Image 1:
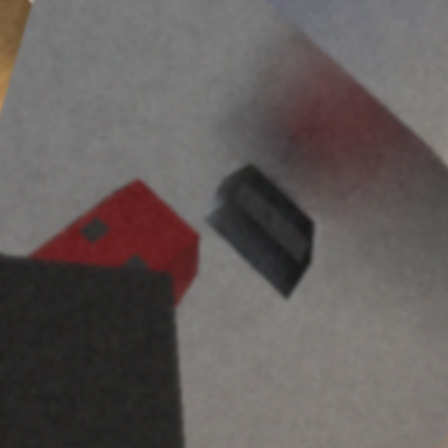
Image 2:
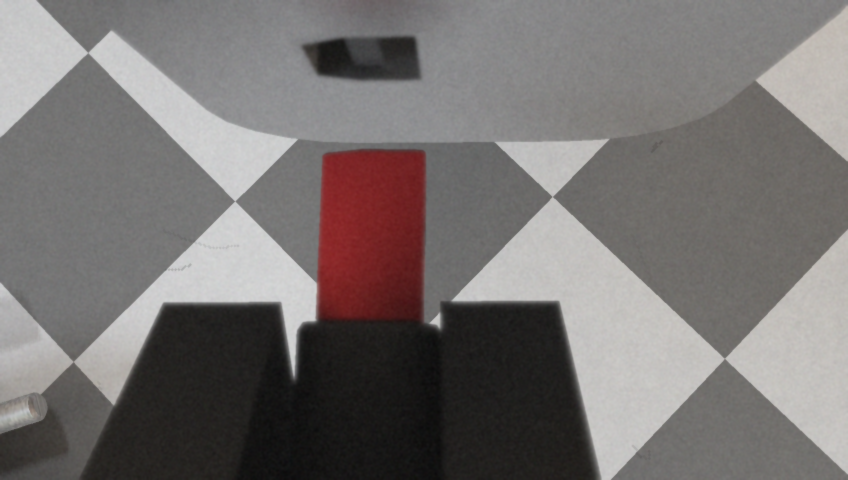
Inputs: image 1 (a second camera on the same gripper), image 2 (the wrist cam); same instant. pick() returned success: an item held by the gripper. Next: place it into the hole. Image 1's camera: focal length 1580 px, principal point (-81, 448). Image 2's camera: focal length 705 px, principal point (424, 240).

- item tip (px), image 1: (154, 236)
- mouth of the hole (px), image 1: (263, 226)
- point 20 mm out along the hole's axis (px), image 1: (52, 376)
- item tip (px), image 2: (377, 163)
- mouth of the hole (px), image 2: (363, 59)
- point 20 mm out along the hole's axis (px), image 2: (359, 348)
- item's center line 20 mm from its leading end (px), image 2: (368, 440)
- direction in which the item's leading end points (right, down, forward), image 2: [0.02, -0.99, 0.16]
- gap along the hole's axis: 7 mm
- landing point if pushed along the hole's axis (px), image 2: (378, 79)
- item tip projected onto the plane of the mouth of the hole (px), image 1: (219, 191)
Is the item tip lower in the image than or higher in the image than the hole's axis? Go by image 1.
higher
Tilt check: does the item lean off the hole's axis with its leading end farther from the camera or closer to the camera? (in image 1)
farther
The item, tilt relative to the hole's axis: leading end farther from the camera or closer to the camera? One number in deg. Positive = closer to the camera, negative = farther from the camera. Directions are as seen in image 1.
-2
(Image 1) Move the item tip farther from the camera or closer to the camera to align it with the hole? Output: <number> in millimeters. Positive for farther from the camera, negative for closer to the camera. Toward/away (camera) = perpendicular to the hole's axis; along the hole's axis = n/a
-2
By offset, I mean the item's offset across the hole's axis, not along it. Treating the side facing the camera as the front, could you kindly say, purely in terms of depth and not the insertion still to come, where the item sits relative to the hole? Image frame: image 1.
Behind it
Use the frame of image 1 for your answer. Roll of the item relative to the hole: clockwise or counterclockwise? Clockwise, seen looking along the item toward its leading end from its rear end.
clockwise
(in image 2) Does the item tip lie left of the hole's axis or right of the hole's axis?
right
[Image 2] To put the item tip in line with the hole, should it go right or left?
left
